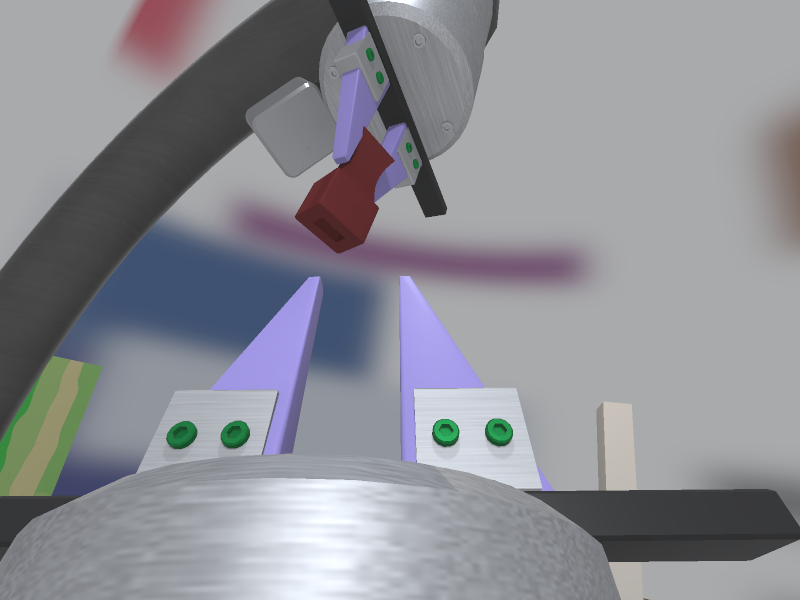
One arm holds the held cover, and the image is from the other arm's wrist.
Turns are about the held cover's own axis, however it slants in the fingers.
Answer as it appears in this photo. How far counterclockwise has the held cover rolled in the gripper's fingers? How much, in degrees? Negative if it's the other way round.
18
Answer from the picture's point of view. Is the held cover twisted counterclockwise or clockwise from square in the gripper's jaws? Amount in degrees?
18 degrees counterclockwise
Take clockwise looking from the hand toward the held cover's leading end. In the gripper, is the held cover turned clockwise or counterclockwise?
clockwise
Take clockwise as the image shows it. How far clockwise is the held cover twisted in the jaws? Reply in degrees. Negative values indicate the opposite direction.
-18
